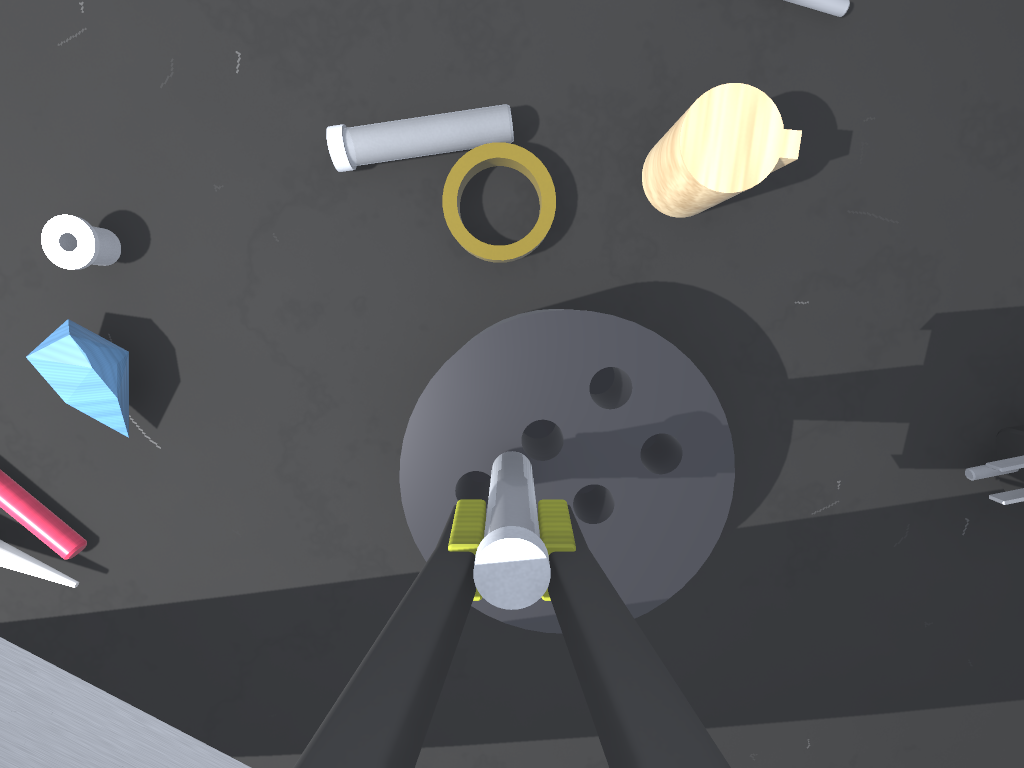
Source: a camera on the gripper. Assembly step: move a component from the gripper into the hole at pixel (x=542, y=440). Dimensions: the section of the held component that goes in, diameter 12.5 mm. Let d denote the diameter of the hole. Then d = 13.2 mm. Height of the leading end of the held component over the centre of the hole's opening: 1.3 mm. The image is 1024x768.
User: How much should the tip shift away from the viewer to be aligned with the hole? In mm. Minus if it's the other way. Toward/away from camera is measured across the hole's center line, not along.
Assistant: -8

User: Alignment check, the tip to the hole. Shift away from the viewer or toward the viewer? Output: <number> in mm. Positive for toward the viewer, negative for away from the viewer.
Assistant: +8

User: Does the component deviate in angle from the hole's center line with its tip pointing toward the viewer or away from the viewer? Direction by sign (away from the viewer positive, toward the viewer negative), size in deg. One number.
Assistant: -1

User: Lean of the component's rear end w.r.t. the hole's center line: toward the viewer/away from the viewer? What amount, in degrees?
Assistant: 1° away

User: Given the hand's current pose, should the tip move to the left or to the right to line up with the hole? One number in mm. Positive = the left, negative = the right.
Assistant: -11

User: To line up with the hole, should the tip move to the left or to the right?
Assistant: Right

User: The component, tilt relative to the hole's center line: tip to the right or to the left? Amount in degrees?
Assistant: 0°

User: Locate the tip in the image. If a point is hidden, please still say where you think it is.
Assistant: x=511, y=469

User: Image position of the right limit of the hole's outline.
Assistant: x=563, y=437

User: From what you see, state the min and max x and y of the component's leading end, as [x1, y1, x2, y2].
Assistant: [493, 452, 530, 486]

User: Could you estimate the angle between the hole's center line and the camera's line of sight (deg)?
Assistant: 15

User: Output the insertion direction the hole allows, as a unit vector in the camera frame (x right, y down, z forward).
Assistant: [-0.01, -0.15, 0.99]

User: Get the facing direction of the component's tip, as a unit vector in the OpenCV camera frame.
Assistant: [0.00, -0.16, 0.99]

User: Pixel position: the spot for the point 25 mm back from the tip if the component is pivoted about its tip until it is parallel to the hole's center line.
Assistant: x=512, y=498

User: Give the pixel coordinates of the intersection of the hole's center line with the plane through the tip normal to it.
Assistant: x=542, y=441

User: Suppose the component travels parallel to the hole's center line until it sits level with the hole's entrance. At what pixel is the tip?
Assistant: x=511, y=468
